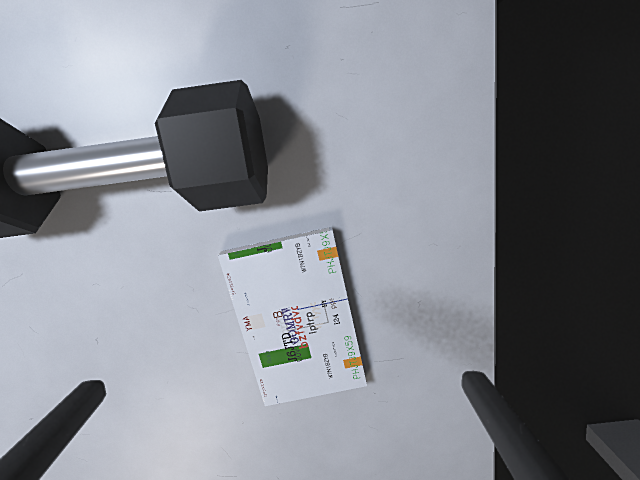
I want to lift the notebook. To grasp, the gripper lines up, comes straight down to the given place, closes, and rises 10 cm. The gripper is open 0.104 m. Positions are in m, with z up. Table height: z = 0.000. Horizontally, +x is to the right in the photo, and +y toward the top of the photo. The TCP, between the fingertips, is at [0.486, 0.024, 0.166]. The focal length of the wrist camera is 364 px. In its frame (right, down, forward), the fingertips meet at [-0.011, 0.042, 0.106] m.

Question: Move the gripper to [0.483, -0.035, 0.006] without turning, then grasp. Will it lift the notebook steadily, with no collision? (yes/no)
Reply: yes
